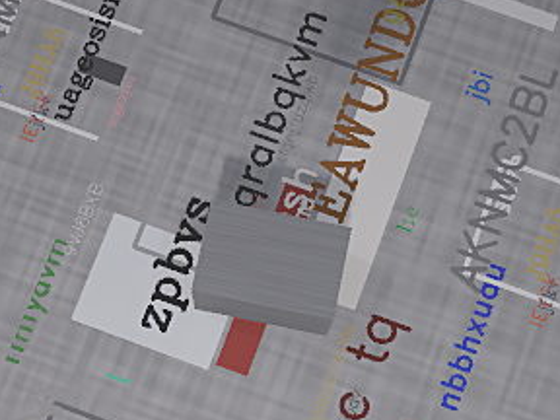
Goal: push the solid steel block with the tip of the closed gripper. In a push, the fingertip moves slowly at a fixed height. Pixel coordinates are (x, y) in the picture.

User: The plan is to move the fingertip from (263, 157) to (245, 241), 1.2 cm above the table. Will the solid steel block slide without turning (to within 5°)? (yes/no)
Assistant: no
